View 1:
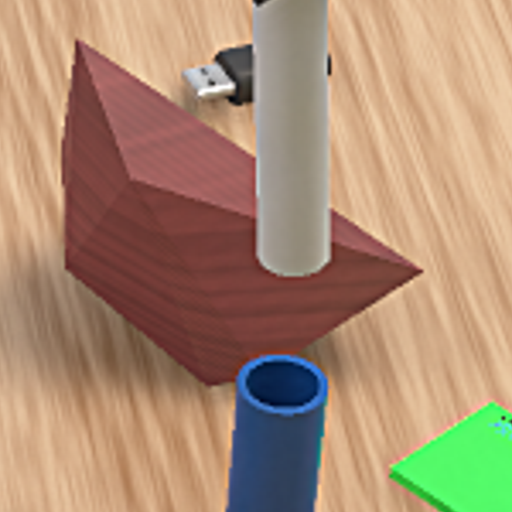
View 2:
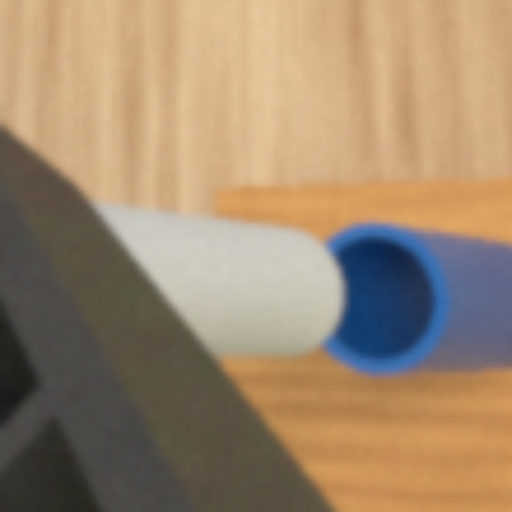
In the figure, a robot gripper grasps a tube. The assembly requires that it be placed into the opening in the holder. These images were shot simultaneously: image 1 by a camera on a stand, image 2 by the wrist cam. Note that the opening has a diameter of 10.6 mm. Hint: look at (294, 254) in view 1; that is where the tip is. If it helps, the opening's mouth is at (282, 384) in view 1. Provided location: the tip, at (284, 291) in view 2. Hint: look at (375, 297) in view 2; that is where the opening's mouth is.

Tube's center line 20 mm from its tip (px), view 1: (292, 139)
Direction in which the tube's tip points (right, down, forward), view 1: [0.09, 0.78, 0.62]
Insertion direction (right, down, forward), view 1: [0.00, 0.78, 0.62]
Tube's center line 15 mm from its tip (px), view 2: (200, 285)
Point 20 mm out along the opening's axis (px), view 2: (302, 293)
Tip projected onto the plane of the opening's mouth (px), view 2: (373, 297)
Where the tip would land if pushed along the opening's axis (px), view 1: (281, 384)

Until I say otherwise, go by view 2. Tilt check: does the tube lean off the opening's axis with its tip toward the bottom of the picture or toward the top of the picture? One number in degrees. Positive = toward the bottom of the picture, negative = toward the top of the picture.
0

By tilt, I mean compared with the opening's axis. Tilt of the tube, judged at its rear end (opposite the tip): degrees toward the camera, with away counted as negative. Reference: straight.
-5°

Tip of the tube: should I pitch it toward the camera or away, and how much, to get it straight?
Away, 5°

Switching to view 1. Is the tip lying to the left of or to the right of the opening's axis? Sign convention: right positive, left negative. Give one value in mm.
0
